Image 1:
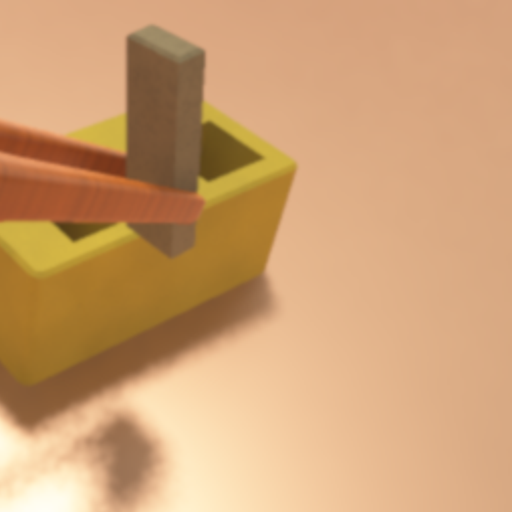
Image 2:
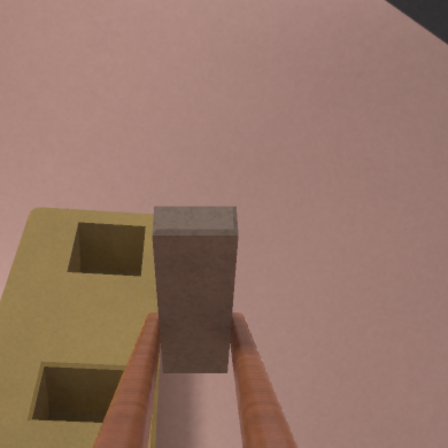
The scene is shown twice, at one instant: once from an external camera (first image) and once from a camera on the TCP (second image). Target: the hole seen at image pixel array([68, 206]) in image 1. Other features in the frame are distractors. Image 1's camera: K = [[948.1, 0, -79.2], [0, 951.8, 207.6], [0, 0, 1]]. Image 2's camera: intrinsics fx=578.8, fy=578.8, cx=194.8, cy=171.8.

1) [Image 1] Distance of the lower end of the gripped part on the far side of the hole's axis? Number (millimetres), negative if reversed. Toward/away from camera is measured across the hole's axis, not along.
-13.9

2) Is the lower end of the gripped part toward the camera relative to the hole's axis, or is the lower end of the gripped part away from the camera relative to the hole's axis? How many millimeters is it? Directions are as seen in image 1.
Toward, 13.9 mm

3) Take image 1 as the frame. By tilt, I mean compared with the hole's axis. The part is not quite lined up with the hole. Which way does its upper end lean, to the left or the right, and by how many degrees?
To the left, 8°

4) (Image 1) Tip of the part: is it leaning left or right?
Right.

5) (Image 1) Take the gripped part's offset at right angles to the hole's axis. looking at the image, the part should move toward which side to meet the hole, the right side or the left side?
the left side
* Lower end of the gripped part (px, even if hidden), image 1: (159, 238)
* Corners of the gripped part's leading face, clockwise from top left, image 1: (131, 229), (148, 219), (189, 248), (171, 258)
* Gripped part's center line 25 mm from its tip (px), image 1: (162, 152)
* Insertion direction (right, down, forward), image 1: [0.00, 0.78, 0.63]
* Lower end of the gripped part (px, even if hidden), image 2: (195, 361)
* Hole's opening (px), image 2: (85, 392)
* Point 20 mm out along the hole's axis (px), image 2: (82, 341)
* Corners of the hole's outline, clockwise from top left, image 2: (43, 364), (134, 368), (129, 422), (31, 417)
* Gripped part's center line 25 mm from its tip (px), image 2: (195, 303)
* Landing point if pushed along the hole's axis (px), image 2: (193, 374)
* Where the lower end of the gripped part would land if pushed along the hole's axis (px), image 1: (155, 257)

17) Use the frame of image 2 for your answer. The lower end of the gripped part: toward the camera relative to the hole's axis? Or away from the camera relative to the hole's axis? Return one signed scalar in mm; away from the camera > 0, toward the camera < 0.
5.5

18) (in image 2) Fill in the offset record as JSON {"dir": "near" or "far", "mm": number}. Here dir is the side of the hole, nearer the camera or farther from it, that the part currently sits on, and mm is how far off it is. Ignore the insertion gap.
{"dir": "far", "mm": 5.5}
